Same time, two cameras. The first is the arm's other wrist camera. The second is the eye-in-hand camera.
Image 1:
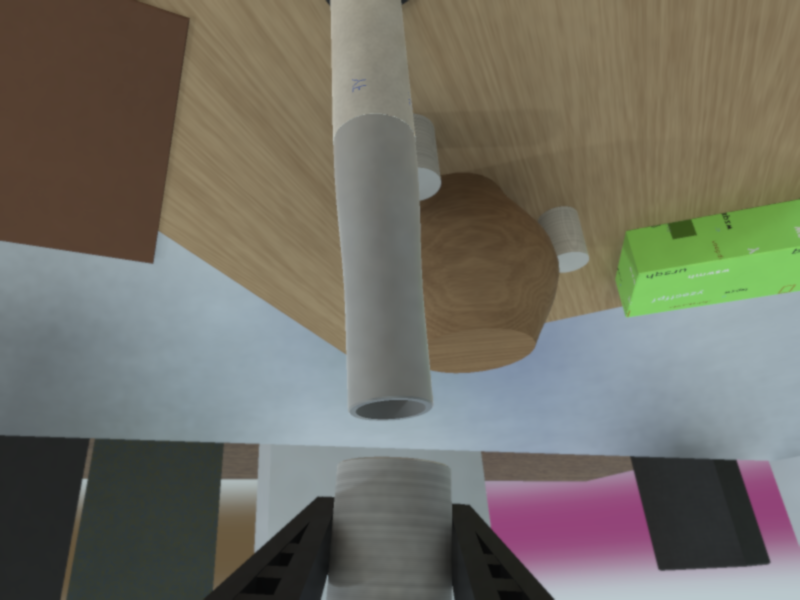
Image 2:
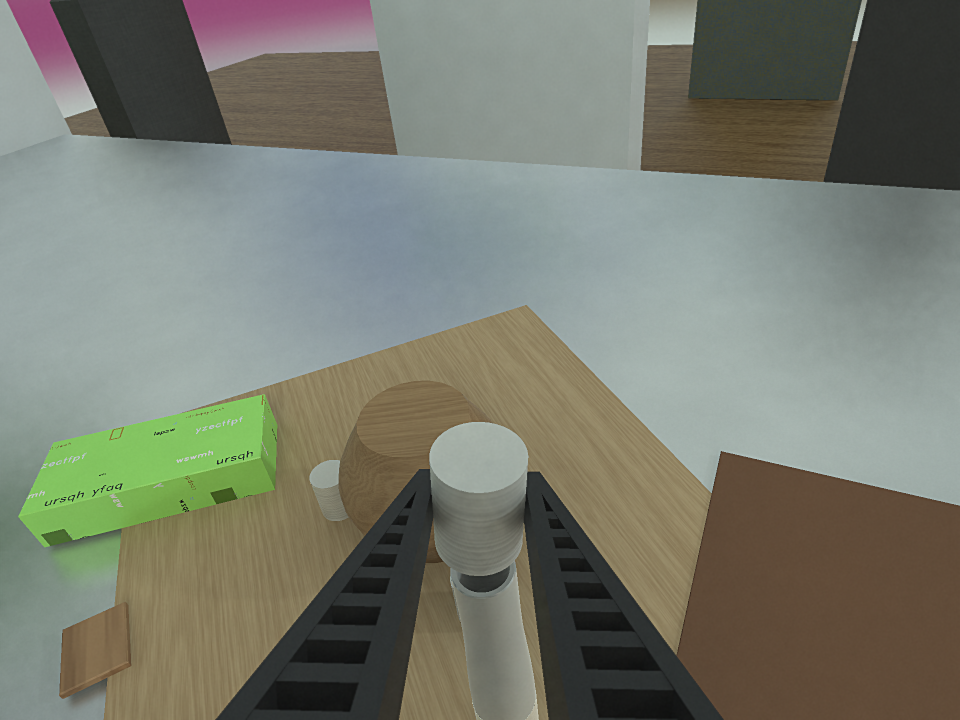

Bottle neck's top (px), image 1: (390,410)
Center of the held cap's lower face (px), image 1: (394,467)
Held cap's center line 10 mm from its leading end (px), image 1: (391,531)
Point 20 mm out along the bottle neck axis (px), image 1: (398,534)
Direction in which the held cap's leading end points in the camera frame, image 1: [0.04, -0.90, 0.44]
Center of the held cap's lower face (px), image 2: (478,538)
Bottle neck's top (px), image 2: (482,568)
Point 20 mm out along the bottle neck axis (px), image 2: (473,510)
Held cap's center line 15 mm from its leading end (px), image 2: (478,491)
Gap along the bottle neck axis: 9.4 mm
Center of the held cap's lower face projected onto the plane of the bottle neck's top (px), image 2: (482,564)
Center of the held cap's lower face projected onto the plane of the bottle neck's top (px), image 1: (391,411)

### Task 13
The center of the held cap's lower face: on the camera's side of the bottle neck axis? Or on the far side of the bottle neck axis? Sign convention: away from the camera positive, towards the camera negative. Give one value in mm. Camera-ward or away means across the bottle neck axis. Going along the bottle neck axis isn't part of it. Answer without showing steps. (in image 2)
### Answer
1.0

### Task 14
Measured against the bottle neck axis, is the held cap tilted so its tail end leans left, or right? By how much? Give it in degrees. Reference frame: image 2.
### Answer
6 degrees right

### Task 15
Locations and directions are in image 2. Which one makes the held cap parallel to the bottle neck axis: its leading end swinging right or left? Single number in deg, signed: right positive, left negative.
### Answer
6

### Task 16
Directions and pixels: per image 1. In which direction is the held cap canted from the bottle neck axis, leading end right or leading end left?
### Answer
Right

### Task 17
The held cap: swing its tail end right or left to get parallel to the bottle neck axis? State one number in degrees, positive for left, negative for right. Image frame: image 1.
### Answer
-6
